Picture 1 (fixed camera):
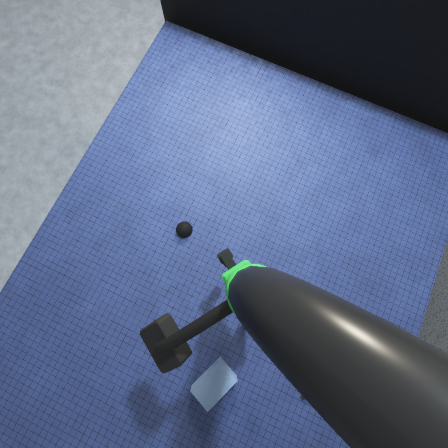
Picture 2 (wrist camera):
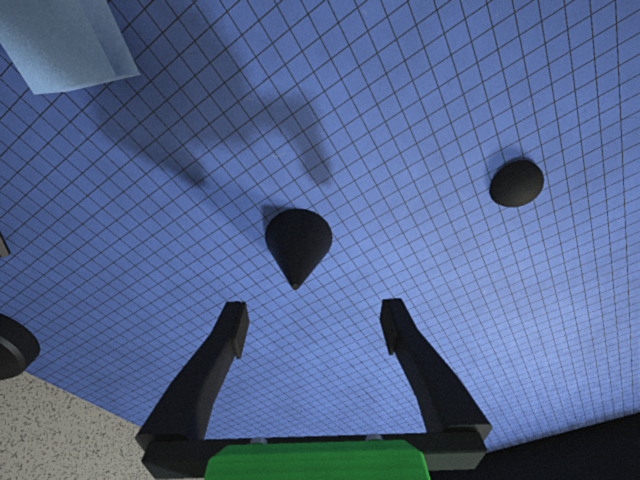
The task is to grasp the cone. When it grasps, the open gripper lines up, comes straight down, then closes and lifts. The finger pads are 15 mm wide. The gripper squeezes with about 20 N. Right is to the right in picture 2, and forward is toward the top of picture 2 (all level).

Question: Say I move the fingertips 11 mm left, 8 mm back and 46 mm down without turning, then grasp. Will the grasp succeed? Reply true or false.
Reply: true

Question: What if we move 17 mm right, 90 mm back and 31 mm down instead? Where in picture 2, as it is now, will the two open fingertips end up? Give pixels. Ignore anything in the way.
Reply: [292, 362] and [380, 360]

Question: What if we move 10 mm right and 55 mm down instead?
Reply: [277, 252] and [377, 250]
